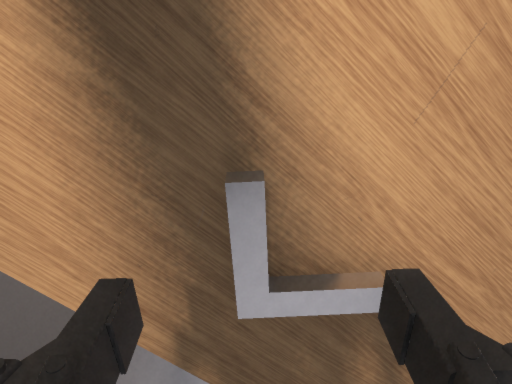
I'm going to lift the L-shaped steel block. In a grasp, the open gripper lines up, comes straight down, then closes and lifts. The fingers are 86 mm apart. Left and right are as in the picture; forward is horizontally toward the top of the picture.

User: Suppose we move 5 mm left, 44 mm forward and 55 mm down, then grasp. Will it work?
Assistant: No
